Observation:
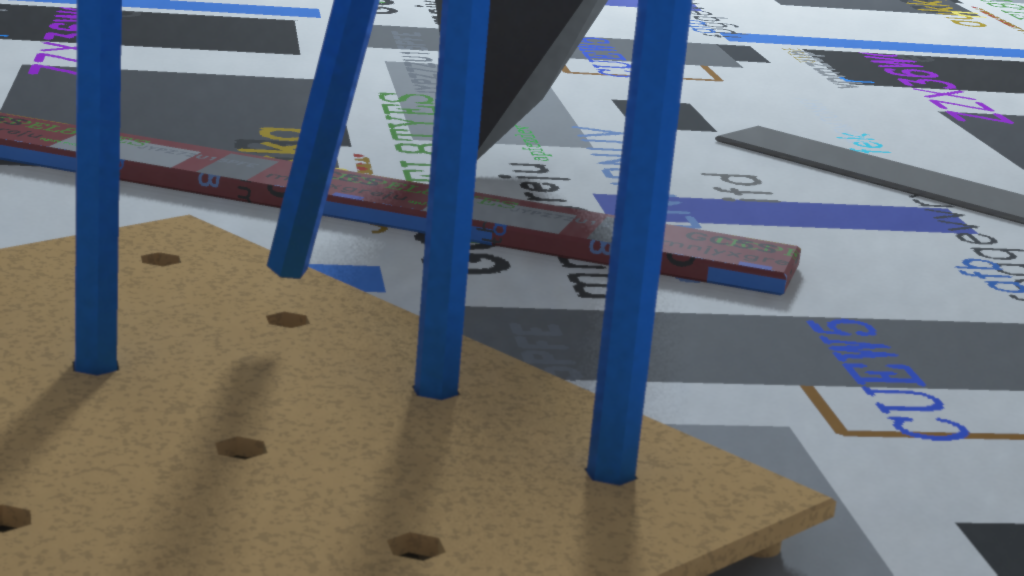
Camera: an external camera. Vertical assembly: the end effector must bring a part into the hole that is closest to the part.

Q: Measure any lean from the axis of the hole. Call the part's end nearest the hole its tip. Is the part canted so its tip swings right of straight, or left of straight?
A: Left
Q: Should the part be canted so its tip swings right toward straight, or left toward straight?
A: Right
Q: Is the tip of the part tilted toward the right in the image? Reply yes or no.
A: no
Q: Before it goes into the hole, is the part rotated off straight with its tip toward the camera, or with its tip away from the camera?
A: It's rotated with its tip away from the camera.
